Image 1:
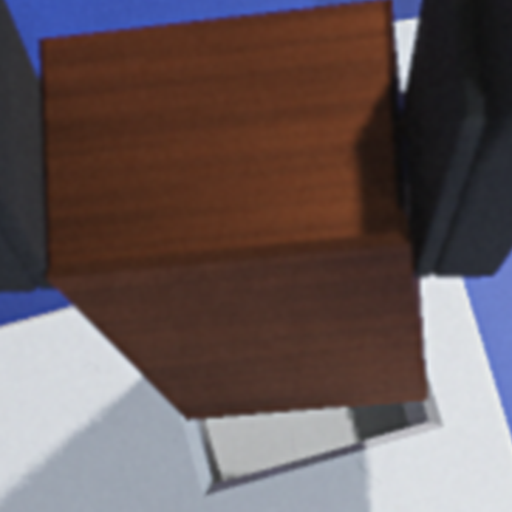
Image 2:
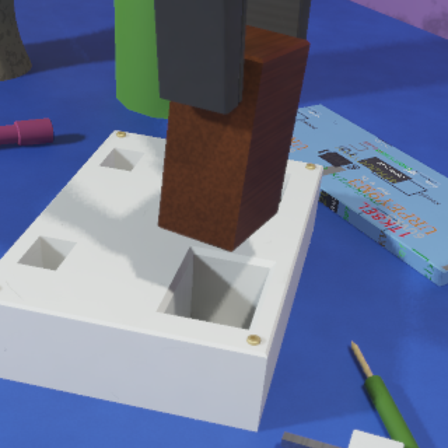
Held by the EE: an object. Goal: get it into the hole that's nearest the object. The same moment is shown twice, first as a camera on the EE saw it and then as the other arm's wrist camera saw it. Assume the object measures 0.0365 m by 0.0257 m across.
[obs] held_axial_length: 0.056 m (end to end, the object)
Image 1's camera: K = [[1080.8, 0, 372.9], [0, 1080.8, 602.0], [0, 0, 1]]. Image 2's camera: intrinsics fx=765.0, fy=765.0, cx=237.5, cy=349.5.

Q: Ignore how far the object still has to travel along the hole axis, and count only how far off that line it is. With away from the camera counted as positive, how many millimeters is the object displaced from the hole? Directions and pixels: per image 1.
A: -1.1 mm
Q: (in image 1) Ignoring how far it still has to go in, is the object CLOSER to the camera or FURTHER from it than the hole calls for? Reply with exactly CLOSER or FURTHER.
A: CLOSER
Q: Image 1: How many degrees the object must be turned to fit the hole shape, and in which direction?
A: 12.9° counterclockwise
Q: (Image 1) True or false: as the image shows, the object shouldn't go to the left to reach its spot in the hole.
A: False
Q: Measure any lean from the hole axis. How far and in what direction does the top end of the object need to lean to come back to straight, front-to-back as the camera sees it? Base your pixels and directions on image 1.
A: 2.0° toward the camera
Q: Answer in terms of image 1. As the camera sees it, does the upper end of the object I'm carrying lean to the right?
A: No
